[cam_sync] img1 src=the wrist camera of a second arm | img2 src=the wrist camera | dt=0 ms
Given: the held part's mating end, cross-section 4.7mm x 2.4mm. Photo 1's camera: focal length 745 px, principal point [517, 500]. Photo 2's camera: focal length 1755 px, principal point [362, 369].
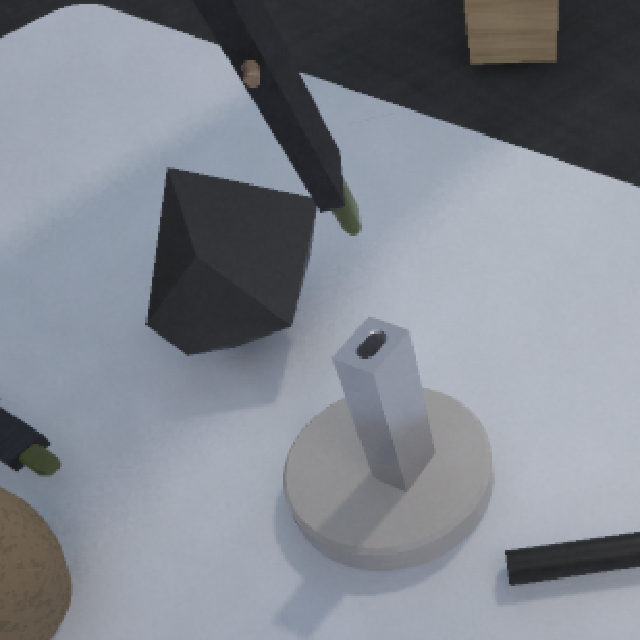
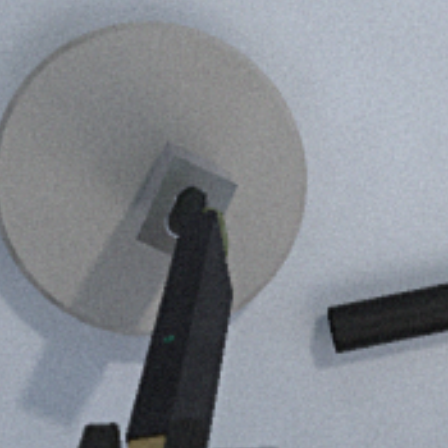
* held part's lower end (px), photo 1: [354, 224]
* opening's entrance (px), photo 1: [371, 344]
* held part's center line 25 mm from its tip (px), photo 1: [251, 39]
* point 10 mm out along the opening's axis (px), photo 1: [355, 289]
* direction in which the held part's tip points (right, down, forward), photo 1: [0.17, 0.33, 0.93]
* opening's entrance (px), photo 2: [187, 212]
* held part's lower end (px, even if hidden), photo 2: [214, 226]
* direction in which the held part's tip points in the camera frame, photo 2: [0.00, -0.42, 0.91]
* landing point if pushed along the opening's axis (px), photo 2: [205, 207]
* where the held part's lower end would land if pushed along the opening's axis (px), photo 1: [384, 342]

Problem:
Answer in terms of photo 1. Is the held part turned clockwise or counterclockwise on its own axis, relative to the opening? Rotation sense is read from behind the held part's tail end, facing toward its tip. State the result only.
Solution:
counterclockwise

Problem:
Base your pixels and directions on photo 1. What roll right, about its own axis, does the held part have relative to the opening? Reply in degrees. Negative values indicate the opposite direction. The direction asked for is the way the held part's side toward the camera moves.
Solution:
36

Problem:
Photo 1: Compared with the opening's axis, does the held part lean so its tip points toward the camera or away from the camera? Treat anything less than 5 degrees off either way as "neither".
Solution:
away

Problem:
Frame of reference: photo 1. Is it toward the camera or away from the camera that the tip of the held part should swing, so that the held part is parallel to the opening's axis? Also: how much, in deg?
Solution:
toward, 11 degrees

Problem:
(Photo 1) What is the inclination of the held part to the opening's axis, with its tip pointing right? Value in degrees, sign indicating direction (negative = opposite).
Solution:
11

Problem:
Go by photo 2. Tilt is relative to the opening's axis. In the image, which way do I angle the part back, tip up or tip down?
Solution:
Tip down

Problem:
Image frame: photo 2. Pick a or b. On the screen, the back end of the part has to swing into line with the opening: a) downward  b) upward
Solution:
b

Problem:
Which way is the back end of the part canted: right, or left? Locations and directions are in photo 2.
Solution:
It's canted left.

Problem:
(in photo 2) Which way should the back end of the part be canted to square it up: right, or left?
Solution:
It should be canted right.
